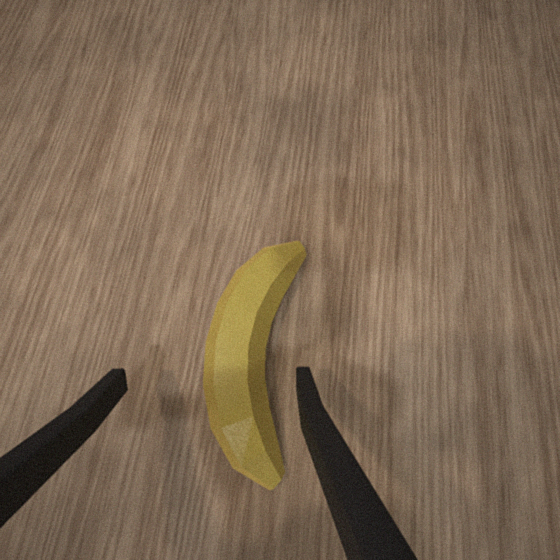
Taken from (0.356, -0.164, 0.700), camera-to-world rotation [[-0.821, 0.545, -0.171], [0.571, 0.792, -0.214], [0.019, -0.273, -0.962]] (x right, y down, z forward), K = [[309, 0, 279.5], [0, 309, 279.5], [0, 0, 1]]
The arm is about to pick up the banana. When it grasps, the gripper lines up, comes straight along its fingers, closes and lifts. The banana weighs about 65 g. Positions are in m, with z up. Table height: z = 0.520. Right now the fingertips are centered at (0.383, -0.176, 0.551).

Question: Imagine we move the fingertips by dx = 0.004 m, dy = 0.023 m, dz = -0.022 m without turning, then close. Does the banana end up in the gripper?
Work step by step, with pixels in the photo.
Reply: Open fingertips: (161, 422) and (313, 420)
Their height above the table: 0.009 m
Way in: clear.
The fingers overlap it by 0.019 m from their tips.
Width at the pads: 0.032 m
Once gripped, the pads press on it about 10° from head-on.
Weight: about 65 g
Center of mass: (248, 346)
The pads can hold that.
Answer: Yes.

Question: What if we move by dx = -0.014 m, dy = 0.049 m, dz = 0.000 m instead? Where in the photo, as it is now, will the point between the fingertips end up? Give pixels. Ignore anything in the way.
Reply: (299, 457)

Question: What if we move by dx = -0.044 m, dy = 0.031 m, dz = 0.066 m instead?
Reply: (371, 389)
